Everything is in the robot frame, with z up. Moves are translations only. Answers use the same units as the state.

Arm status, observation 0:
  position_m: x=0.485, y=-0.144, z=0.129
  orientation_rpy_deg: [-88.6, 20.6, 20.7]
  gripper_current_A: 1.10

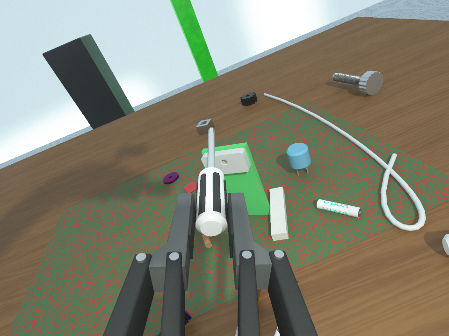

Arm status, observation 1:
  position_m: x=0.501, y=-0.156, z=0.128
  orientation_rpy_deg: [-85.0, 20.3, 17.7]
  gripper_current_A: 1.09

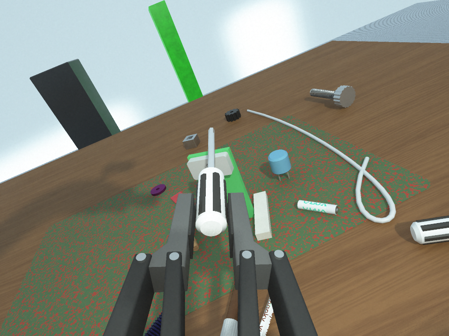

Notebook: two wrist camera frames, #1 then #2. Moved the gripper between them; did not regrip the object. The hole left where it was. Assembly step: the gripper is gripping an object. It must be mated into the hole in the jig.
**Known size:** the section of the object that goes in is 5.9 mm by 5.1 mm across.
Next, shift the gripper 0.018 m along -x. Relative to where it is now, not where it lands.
x=-0.018, y=0.000, z=0.000
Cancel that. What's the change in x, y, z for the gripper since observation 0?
x=0.016, y=-0.012, z=-0.001
